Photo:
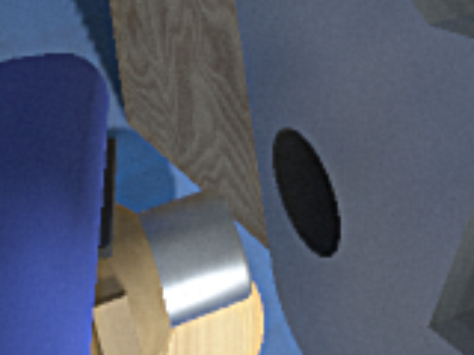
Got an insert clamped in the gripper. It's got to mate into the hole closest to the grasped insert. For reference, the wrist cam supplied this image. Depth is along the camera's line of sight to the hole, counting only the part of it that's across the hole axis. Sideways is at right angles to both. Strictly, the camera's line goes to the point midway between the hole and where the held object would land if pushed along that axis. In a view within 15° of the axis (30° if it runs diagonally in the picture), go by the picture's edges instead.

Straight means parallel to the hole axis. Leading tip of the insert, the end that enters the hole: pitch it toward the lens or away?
Away
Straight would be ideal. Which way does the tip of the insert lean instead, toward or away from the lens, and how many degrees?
Toward the lens, 10°
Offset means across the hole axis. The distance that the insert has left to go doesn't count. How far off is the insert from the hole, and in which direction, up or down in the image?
2.9 mm down
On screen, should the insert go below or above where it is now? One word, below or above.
above
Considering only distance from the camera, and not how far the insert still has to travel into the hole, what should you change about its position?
Move it closer to the camera
